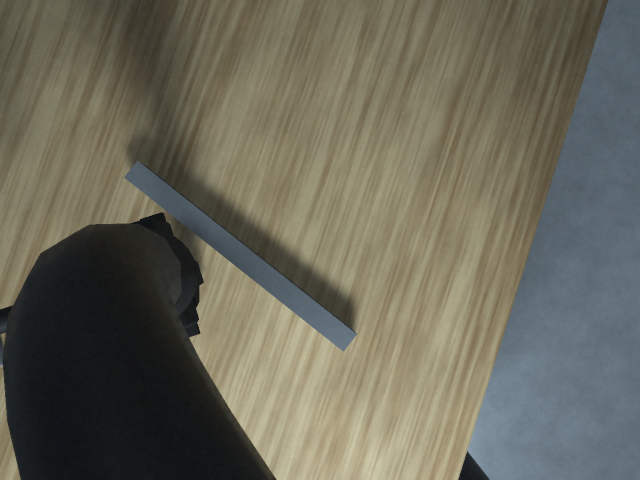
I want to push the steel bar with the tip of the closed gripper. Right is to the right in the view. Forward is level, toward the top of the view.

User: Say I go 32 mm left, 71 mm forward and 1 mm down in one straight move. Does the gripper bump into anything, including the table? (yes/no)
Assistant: yes
